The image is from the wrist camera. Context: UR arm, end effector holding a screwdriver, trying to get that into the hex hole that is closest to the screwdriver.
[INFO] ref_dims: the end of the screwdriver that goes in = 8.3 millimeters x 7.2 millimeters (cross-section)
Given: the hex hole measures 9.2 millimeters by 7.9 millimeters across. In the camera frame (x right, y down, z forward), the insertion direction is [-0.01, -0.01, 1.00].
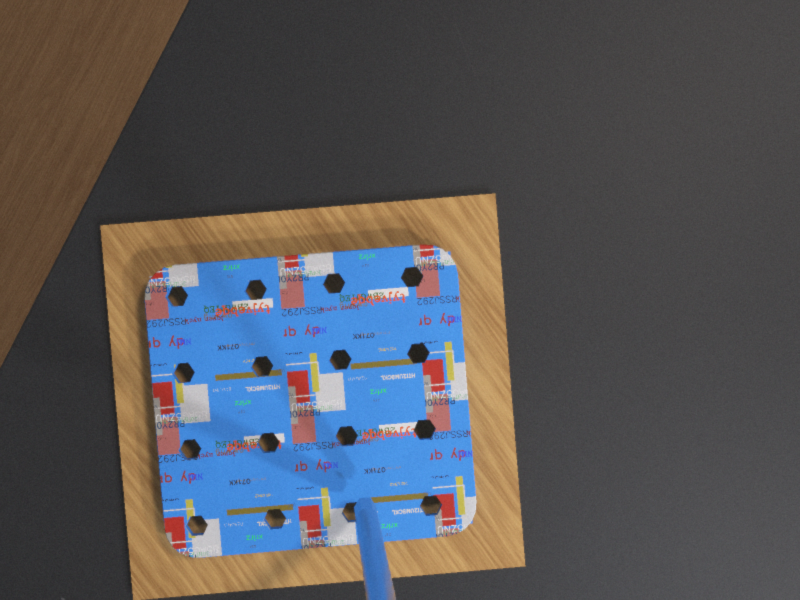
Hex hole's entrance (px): [352, 512]
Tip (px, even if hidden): [364, 506]
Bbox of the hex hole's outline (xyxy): [342, 502, 363, 522]
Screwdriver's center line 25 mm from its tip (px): [370, 540]
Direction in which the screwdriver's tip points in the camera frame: [-0.13, -0.11, 0.99]
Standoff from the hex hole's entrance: 9 mm
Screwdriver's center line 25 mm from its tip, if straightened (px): [362, 533]
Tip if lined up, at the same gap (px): [351, 521]
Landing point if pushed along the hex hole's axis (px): [365, 497]
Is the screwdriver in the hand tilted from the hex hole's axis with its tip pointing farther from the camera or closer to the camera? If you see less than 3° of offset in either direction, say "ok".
Closer
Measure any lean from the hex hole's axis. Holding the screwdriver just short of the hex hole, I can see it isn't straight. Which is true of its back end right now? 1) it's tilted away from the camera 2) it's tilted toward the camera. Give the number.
1
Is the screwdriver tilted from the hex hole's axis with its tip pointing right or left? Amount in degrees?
7° left
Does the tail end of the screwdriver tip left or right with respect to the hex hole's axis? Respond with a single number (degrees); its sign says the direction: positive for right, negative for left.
+7
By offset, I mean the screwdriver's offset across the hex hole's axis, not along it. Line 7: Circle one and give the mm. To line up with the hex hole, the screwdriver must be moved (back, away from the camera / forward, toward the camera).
Back, away from the camera, 7 mm
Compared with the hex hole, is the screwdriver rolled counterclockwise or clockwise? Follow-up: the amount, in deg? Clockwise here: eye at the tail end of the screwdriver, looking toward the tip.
5° clockwise
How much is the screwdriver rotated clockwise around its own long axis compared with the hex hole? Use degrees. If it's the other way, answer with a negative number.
+5
